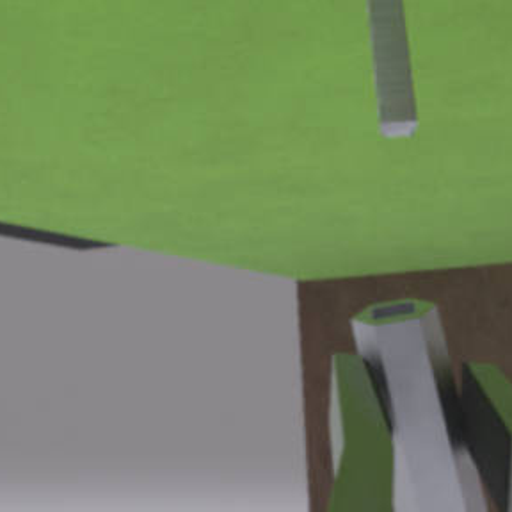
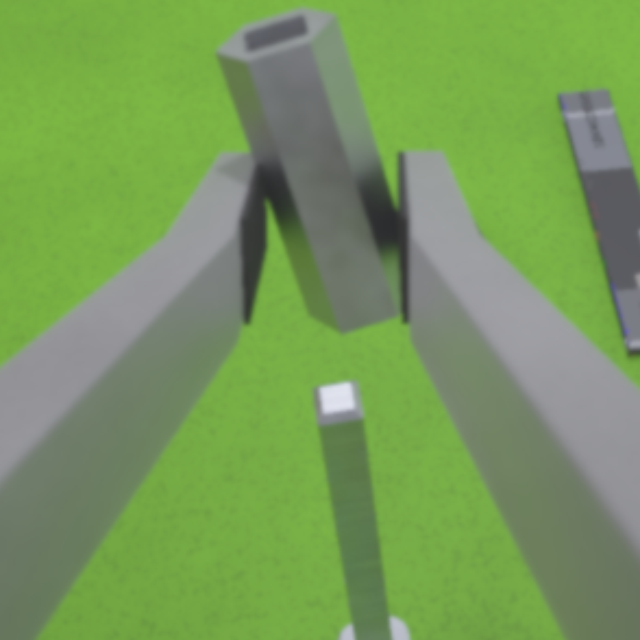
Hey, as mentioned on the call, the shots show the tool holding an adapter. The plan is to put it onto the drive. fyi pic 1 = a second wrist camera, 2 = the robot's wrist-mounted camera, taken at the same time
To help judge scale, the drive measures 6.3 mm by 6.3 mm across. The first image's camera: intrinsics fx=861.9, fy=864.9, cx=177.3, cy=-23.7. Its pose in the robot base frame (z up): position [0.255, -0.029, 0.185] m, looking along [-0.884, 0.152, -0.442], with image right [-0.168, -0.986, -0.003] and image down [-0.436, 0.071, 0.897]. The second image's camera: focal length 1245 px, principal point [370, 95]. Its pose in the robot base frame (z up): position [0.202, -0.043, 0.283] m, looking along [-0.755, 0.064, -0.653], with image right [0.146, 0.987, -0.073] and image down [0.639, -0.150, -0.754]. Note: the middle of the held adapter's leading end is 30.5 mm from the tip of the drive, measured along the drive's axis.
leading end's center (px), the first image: [392, 310]
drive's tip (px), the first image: [398, 132]
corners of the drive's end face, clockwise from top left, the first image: [384, 129], [415, 128], [412, 136], [383, 137]
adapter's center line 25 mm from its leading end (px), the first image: [434, 482]
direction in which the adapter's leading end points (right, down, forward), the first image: [-0.21, -0.97, 0.16]
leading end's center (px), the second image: [364, 300]
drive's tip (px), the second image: [337, 397]
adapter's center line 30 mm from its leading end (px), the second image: [286, 66]
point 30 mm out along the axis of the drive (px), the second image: [314, 249]
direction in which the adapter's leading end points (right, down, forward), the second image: [0.27, 0.88, 0.38]
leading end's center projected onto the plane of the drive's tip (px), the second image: [382, 451]
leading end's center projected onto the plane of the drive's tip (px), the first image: [373, 118]

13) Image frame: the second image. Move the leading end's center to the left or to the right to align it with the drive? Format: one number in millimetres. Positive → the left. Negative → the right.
5.0

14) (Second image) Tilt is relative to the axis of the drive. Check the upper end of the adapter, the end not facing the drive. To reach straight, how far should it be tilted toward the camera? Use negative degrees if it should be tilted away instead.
18°

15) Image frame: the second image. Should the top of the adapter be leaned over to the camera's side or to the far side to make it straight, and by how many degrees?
To the camera's side, 18 degrees.

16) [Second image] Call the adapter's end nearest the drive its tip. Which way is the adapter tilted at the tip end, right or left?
Right

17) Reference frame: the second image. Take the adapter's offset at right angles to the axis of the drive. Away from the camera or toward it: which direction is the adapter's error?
Toward the camera.

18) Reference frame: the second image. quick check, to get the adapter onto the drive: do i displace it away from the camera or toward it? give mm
away from the camera, 9.4 mm

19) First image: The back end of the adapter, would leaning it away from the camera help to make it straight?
No
